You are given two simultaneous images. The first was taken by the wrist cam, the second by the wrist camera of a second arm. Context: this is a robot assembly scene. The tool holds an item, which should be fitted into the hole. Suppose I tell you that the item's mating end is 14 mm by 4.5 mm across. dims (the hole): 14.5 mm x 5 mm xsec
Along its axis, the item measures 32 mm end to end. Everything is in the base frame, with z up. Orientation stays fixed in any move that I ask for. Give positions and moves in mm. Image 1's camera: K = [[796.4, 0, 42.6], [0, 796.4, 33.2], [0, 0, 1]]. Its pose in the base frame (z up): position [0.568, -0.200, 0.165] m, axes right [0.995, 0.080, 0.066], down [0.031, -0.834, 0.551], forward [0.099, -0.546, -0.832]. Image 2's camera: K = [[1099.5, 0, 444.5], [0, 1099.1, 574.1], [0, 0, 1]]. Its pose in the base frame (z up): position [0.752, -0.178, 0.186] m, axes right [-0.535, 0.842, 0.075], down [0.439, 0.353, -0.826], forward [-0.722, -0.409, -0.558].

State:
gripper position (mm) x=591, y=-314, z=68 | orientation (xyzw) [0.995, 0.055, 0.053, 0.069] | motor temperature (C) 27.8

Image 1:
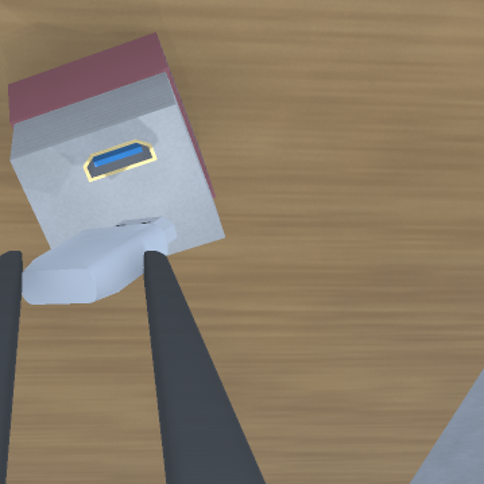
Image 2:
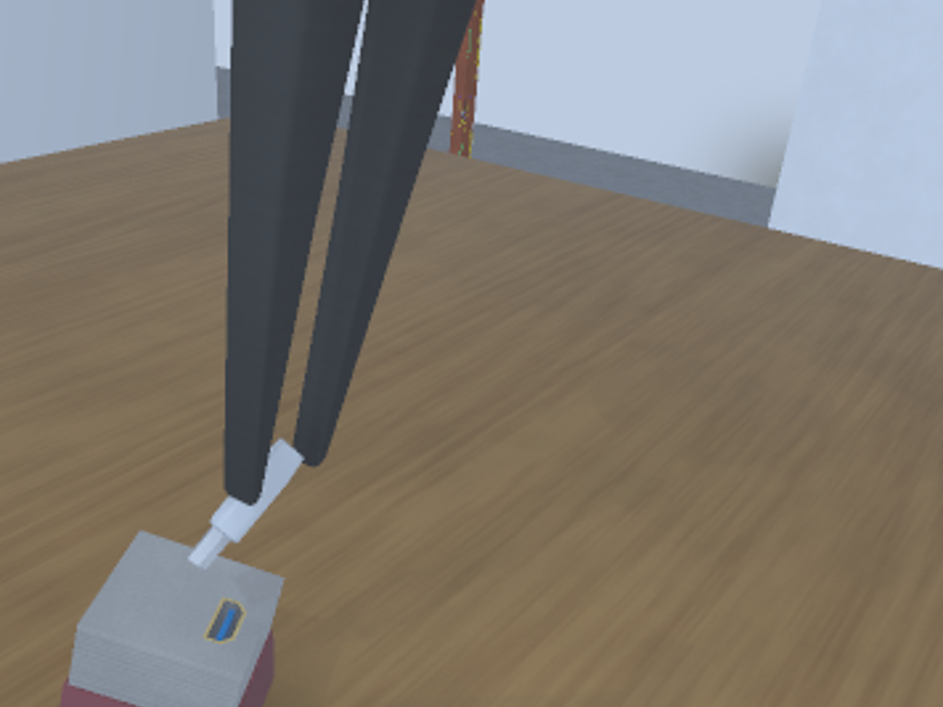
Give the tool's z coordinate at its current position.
68 mm
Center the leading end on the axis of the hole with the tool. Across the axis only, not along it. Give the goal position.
x=586, y=-307, z=66
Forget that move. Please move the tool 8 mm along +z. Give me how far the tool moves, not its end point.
x=0, y=0, z=8
